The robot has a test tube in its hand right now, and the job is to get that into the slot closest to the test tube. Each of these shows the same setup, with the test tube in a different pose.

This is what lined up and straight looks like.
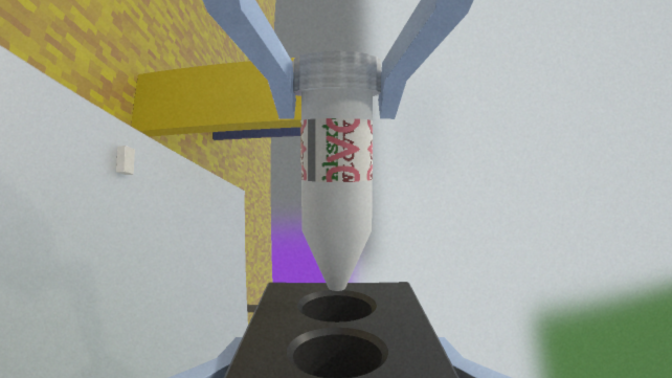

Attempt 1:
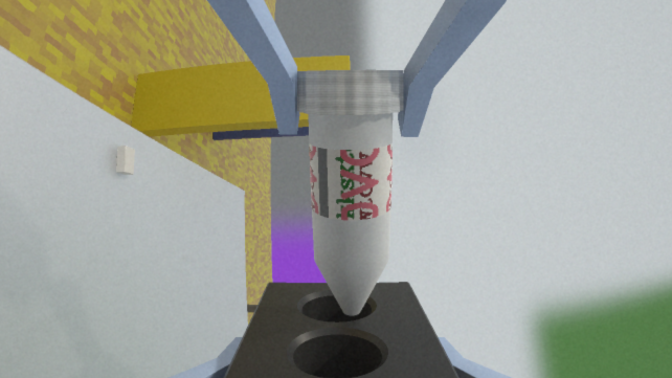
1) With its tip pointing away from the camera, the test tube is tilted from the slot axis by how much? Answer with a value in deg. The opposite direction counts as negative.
11
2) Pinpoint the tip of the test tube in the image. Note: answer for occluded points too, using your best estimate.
[351, 310]

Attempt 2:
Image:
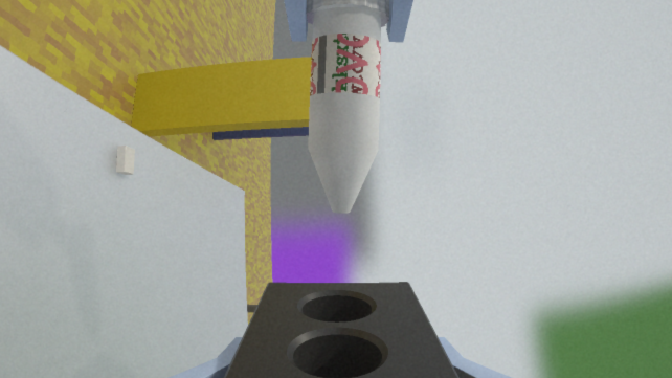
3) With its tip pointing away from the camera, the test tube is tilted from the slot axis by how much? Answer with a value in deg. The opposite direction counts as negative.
-1
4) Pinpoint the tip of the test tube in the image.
[341, 211]
